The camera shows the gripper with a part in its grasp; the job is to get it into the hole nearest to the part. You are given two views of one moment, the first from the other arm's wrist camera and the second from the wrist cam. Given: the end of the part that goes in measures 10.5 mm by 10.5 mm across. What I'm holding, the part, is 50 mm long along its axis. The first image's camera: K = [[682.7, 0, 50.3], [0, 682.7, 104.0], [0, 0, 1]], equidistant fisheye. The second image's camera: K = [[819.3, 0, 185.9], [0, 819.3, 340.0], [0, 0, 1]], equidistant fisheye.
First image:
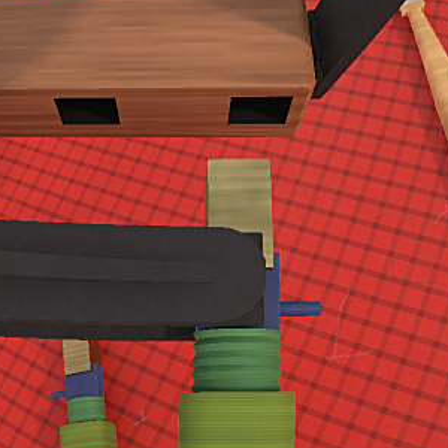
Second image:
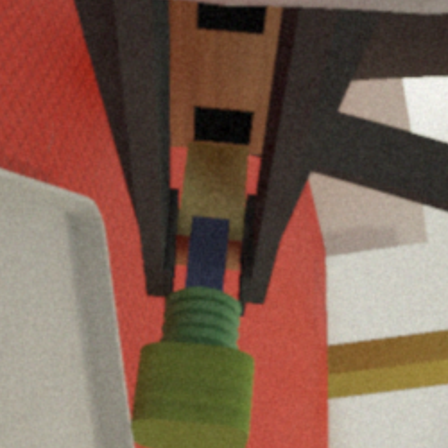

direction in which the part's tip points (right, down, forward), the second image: [0.10, -0.92, 0.38]
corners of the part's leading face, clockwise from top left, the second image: (189, 141), (247, 147), (243, 179), (188, 174)
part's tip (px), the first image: (236, 169)
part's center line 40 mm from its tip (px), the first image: (235, 404)
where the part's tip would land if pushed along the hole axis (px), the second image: (222, 111)
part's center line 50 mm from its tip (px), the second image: (189, 436)
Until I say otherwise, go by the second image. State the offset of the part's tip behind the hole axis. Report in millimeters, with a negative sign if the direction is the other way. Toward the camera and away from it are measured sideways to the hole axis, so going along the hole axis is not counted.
-4.6
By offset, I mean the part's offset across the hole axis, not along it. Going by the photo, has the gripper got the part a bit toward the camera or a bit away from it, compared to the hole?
A bit toward the camera, 4.6 mm.
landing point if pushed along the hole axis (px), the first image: (234, 111)
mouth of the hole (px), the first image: (259, 110)
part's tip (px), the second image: (217, 160)
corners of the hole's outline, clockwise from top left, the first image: (231, 96), (293, 96), (285, 123), (227, 124)
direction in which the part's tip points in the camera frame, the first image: [0.08, -0.89, 0.45]
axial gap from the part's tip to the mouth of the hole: 11.2 mm
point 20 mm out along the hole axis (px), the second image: (213, 216)
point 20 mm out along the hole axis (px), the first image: (264, 217)
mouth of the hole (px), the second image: (222, 126)
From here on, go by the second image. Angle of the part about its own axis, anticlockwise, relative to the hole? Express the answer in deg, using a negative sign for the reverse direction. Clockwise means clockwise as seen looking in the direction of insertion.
0
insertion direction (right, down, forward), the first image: [0.08, -0.89, 0.45]
